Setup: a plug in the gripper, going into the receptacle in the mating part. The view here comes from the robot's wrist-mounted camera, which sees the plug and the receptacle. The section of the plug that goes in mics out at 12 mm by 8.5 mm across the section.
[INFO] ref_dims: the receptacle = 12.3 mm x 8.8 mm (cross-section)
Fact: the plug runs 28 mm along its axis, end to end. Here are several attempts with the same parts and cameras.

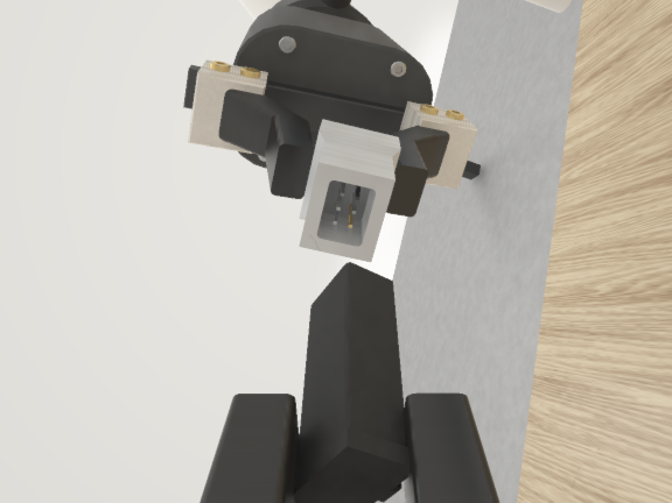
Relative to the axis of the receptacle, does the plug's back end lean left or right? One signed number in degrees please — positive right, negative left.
2
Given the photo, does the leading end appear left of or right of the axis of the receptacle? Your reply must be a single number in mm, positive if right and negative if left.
2
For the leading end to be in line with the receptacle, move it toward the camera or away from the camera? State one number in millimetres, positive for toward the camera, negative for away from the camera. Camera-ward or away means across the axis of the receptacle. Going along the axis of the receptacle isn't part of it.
5
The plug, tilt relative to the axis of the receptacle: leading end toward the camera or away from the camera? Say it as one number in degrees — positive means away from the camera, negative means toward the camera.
-13
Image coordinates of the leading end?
[351, 293]
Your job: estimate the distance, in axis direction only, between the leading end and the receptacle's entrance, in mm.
18 mm

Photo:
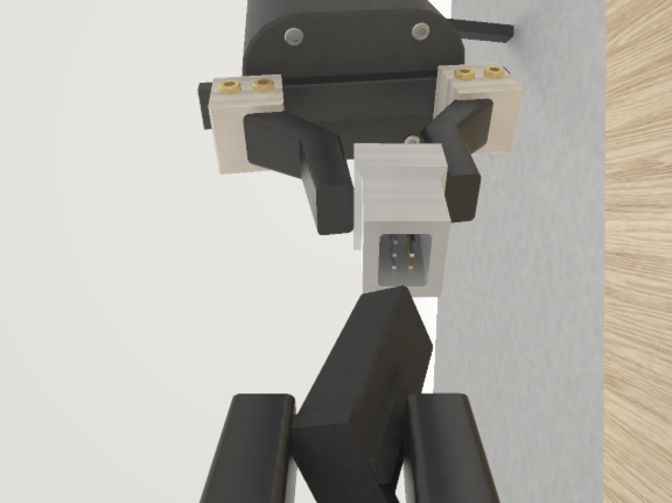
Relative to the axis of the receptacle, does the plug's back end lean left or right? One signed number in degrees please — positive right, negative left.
-17
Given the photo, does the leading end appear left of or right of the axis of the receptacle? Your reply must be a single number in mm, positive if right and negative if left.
-2
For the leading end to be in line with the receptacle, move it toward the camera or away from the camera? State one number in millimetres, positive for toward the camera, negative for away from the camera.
3
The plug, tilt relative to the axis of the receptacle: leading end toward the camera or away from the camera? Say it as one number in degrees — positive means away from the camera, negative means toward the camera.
14
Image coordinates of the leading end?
[396, 320]
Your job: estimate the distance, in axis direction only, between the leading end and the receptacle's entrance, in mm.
10 mm

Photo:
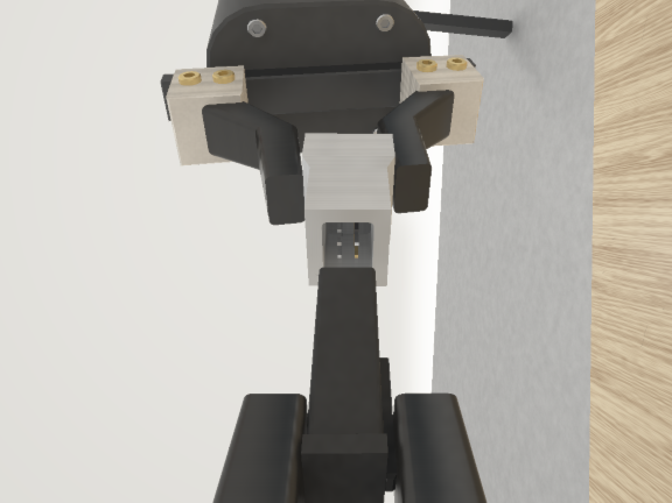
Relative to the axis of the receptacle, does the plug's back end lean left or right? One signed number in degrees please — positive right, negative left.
0
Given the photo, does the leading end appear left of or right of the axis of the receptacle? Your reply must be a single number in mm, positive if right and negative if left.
0
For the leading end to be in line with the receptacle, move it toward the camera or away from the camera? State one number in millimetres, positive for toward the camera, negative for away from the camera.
0
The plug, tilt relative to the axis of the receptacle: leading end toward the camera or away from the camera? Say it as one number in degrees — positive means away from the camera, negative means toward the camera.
0
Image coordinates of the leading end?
[347, 293]
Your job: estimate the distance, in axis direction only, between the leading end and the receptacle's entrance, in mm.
10 mm

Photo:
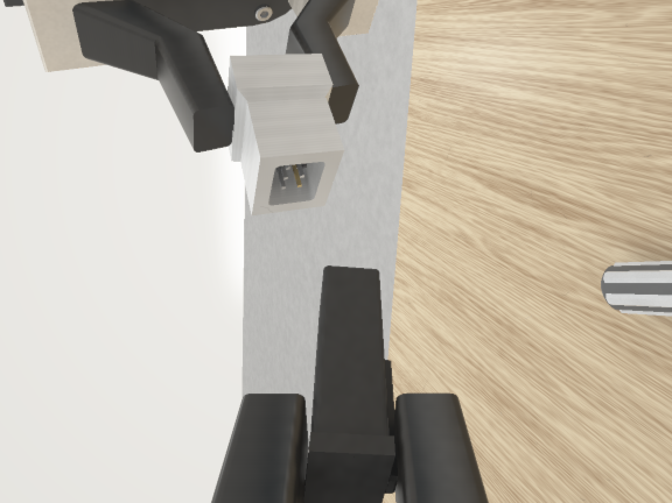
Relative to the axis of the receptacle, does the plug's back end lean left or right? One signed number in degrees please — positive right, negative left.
-14
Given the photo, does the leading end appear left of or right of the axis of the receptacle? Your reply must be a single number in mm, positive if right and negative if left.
3
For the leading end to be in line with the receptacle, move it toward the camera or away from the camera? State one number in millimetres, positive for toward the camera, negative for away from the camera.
1
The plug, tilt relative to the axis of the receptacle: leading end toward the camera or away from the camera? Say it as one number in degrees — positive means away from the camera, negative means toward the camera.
25
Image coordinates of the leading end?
[348, 293]
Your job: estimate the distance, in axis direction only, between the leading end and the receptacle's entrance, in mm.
21 mm

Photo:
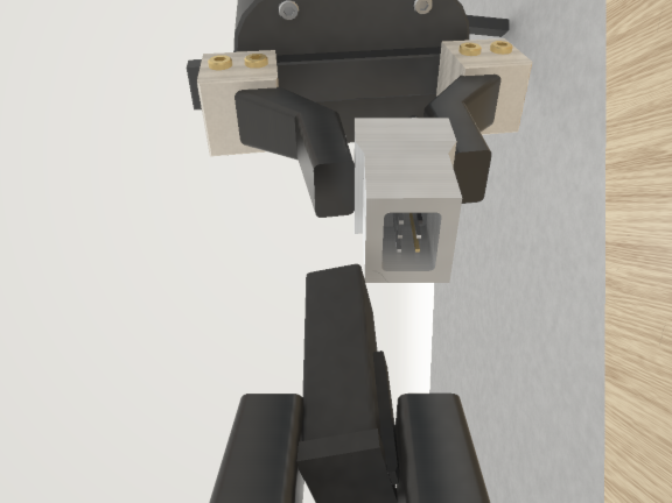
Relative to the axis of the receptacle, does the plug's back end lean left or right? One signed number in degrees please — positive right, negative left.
3
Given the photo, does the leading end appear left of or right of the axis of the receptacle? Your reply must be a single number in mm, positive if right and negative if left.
-11
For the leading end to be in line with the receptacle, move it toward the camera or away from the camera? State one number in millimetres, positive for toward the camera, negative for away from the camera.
6
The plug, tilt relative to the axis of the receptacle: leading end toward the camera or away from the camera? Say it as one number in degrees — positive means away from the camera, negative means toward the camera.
0
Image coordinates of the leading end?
[340, 293]
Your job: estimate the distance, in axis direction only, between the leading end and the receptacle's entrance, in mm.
4 mm

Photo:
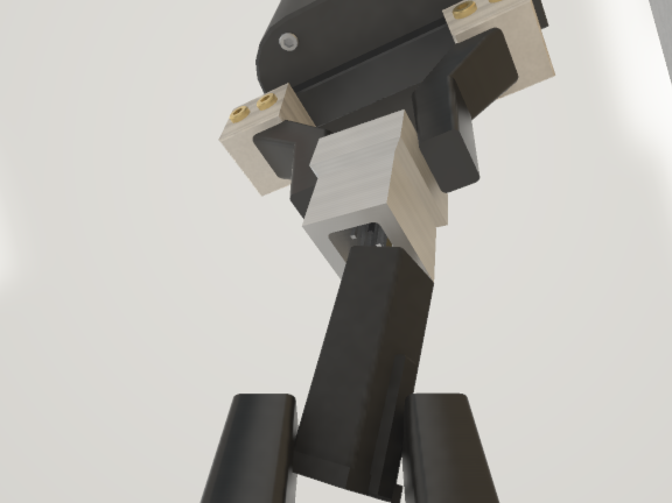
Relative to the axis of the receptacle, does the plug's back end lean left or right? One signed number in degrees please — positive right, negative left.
-5
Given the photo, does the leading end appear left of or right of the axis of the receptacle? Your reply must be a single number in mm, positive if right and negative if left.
4
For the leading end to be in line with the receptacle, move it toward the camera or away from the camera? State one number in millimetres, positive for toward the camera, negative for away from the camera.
-3
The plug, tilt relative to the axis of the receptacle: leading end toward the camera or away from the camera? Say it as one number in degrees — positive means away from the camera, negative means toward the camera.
-20
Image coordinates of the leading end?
[393, 264]
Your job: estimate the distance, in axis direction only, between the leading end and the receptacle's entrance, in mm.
4 mm

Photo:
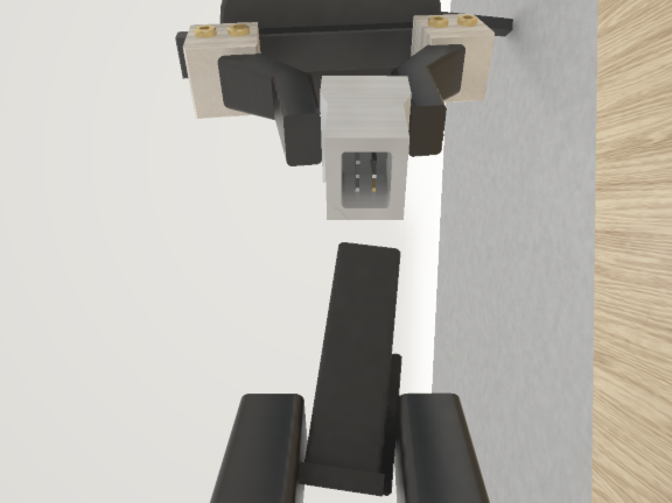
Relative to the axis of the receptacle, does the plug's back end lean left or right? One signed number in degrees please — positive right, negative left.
-9
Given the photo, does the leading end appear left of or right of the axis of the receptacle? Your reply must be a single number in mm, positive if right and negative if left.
0
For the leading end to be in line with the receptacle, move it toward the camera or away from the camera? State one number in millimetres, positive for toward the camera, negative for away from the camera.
0
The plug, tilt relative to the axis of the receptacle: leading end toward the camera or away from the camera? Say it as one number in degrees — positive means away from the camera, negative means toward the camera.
-25
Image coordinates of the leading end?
[369, 260]
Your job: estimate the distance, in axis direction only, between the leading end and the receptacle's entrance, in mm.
20 mm

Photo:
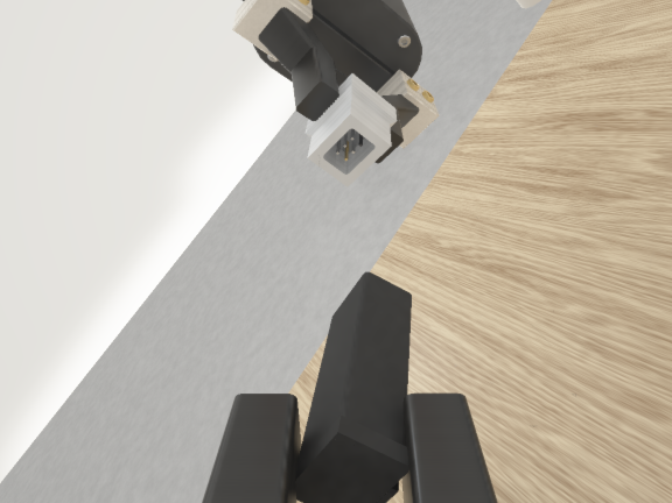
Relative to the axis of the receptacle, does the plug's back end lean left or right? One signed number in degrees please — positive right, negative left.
-6
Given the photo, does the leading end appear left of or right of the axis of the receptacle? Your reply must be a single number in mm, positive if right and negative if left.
5
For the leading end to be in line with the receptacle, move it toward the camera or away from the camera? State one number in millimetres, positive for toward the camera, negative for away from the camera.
-7
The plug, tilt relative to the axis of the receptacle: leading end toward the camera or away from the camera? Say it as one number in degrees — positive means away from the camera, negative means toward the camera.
5
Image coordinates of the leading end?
[371, 306]
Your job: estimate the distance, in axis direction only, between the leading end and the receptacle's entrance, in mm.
60 mm
